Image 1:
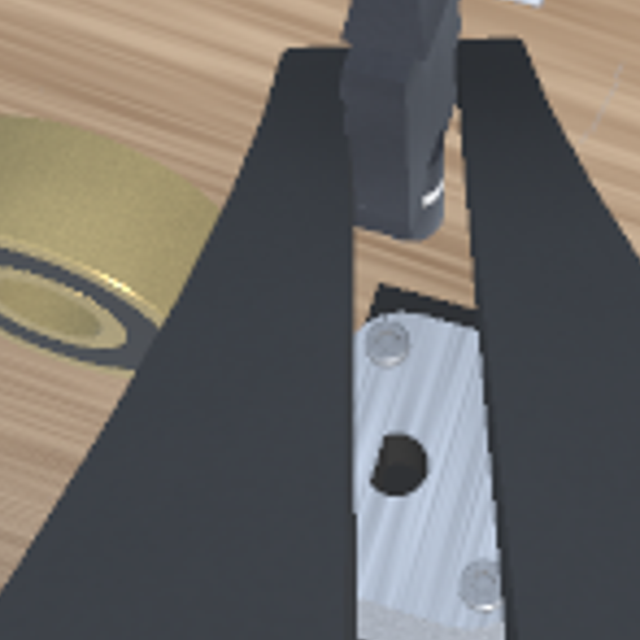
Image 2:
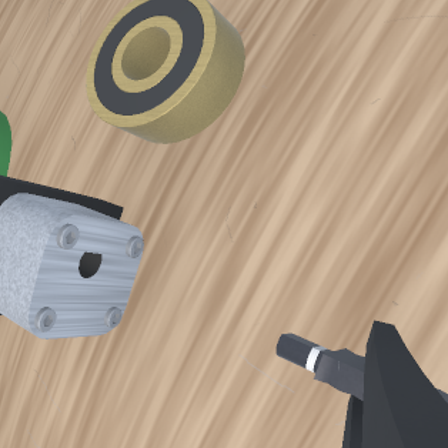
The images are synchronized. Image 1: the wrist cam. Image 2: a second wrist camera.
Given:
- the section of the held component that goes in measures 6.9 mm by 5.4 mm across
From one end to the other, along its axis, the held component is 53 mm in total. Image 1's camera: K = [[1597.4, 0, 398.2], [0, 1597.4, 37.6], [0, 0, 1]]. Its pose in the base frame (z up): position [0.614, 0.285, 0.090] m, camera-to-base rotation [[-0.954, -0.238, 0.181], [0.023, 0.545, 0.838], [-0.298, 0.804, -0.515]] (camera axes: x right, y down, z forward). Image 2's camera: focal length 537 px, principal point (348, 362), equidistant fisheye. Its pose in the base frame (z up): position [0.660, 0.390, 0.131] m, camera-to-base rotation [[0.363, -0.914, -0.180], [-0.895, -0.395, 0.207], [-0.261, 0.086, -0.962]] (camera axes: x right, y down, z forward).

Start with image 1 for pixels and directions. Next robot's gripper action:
Shift the held component 3.1 mm left and 8.4 mm toward the camera. Then slide it straight in.
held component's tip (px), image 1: (410, 212)
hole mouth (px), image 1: (396, 464)
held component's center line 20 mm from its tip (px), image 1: (406, 112)
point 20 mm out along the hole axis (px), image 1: (392, 408)
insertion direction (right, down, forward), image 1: [0.02, 0.55, 0.84]
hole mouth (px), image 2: (90, 262)
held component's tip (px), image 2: (283, 341)
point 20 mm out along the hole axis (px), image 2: (148, 289)
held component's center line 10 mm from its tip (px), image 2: (323, 359)
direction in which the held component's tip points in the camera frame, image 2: [-0.89, -0.40, 0.21]
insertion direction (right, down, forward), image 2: [-0.89, -0.40, 0.21]
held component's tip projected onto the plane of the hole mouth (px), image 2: (113, 265)
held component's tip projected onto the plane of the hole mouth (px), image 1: (417, 398)
